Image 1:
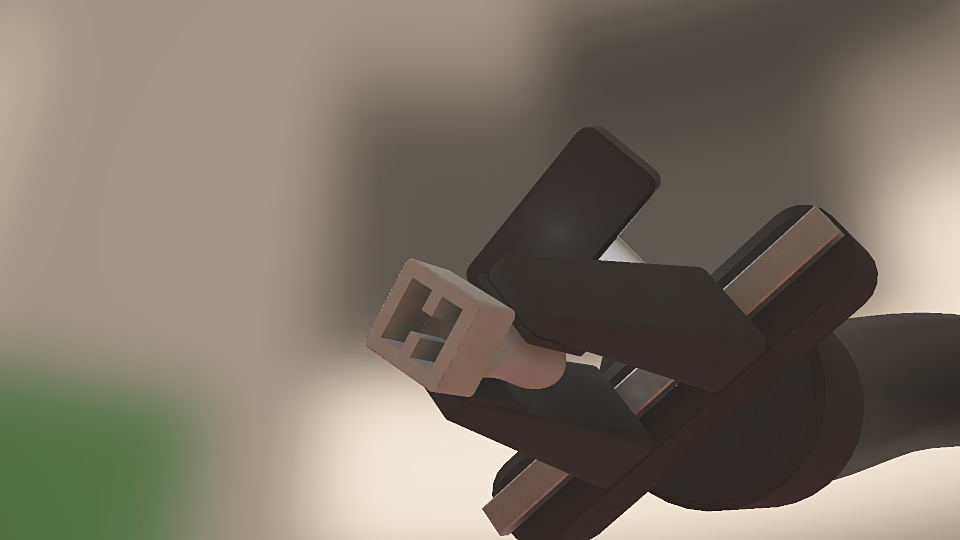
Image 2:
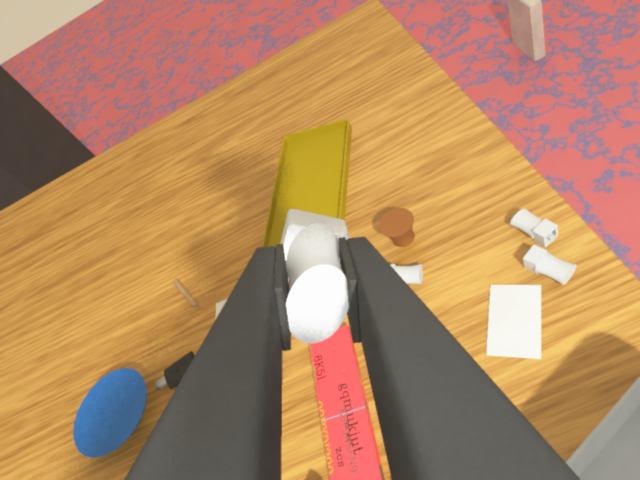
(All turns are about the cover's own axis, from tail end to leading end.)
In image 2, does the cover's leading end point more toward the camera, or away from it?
Away
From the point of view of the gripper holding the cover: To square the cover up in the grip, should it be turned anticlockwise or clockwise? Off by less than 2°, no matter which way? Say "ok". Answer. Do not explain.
Anticlockwise
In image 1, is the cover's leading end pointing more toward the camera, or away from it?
Toward
